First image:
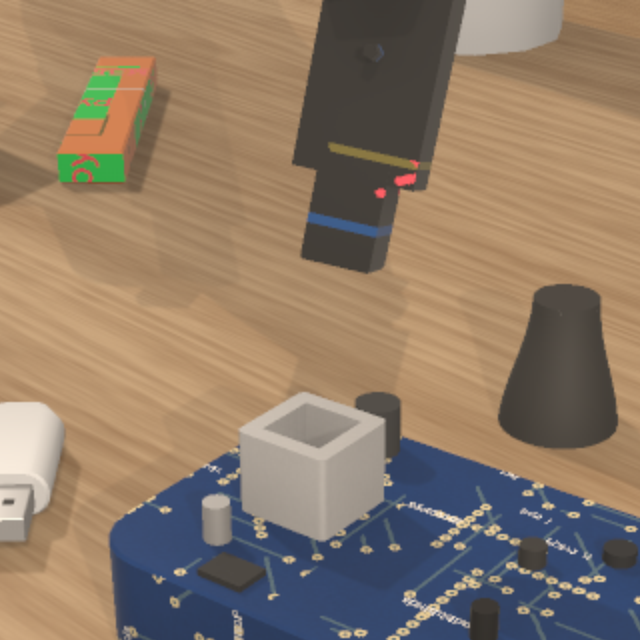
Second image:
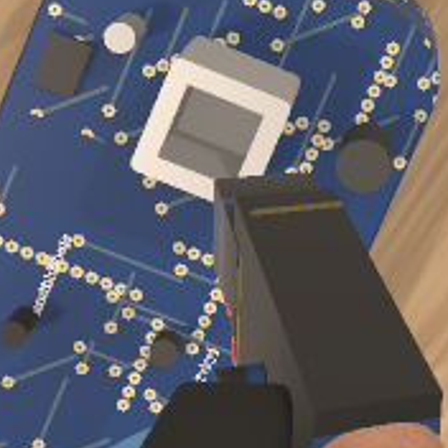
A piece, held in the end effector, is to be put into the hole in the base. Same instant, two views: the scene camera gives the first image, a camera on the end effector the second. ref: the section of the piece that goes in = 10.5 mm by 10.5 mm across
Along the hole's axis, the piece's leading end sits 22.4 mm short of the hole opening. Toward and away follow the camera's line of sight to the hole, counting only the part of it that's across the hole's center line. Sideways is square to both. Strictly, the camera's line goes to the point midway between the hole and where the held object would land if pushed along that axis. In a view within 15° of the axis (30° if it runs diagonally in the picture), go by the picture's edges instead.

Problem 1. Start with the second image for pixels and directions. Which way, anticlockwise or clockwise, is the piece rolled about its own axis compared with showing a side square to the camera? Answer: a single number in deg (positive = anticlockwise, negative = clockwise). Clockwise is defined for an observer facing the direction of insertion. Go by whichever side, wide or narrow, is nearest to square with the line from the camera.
-20
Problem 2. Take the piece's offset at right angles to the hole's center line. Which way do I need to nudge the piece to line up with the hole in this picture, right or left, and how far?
Left, 9 mm
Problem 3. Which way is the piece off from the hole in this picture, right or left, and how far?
Right, 9 mm
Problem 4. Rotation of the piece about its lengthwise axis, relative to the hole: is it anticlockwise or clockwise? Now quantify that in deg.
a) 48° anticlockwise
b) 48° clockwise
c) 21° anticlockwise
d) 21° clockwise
c
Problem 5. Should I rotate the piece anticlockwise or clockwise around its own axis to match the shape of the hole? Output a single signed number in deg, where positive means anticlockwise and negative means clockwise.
-21
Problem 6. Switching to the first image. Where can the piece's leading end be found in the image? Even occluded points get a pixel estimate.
x=342, y=264
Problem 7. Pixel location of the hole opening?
x=312, y=425
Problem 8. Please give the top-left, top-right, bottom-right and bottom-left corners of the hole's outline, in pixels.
x=262, y=428, x=306, y=402, x=361, y=421, x=319, y=448
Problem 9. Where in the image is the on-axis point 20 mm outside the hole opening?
x=311, y=301
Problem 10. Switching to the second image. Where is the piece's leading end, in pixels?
x=259, y=215
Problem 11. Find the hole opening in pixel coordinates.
x=210, y=136
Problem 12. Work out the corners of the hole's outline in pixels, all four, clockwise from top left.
x=187, y=84, x=264, y=115, x=233, y=187, x=157, y=156
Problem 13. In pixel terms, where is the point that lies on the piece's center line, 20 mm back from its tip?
x=296, y=308
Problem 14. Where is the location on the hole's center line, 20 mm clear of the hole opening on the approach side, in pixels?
x=180, y=187
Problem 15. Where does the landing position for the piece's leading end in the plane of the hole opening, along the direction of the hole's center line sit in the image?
x=282, y=153
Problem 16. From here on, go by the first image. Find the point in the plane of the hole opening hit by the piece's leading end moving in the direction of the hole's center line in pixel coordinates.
x=342, y=399
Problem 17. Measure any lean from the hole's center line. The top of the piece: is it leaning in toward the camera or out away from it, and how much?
Out away from the camera, 16 degrees
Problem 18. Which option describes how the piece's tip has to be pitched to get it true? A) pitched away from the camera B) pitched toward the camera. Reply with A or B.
A
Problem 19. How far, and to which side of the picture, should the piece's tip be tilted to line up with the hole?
12° to the right
